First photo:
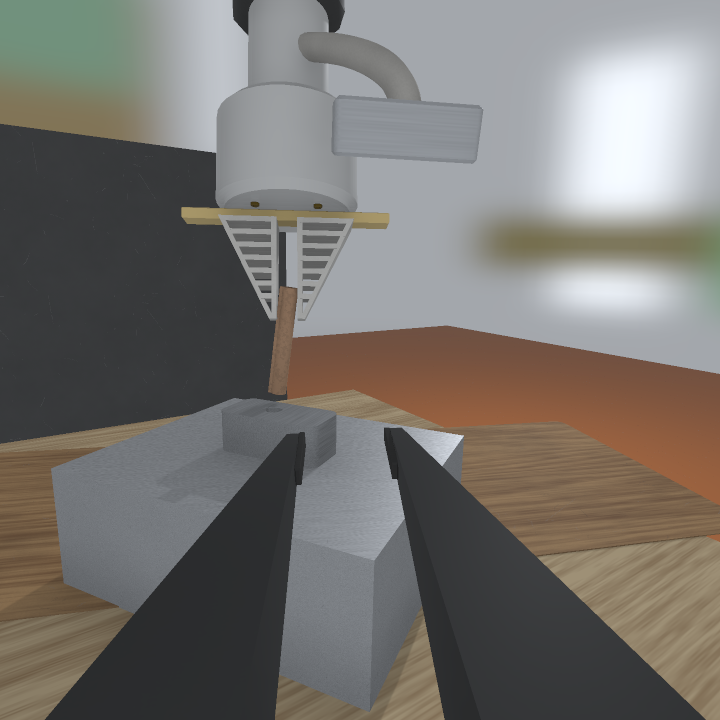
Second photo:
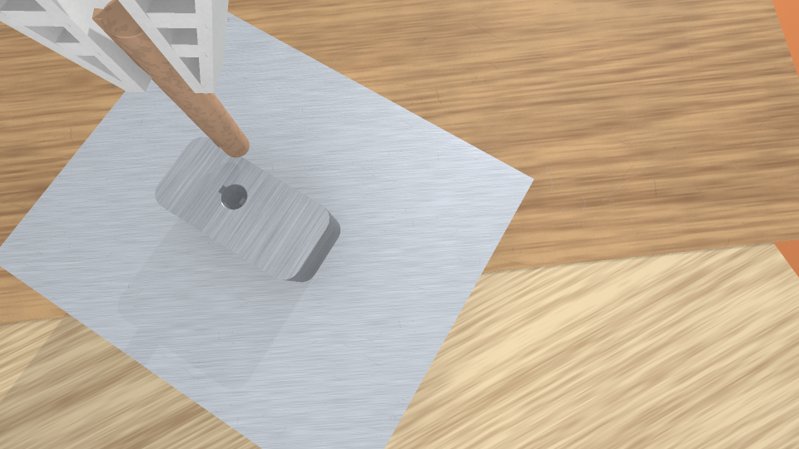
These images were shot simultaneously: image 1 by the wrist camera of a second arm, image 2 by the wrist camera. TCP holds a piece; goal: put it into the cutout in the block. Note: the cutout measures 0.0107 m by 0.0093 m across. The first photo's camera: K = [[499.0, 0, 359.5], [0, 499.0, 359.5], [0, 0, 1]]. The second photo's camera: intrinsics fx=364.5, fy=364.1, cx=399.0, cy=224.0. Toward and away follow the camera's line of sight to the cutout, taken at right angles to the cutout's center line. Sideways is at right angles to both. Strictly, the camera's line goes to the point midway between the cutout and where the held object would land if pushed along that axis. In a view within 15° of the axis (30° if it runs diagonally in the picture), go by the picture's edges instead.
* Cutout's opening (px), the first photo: [273, 409]
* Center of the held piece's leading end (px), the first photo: [278, 392]
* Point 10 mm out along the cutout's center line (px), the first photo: [273, 392]
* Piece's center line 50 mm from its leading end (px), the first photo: [288, 308]
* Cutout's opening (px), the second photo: [233, 196]
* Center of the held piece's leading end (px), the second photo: [236, 145]
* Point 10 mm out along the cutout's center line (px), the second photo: [219, 188]
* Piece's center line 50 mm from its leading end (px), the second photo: [161, 57]
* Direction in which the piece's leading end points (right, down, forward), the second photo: [-0.11, 0.17, 0.98]
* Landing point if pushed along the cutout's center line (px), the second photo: [242, 151]
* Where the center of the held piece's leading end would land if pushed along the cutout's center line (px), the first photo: [278, 400]
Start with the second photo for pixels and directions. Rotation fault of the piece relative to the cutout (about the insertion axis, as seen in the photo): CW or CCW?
CCW
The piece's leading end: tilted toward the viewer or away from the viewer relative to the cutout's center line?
Away
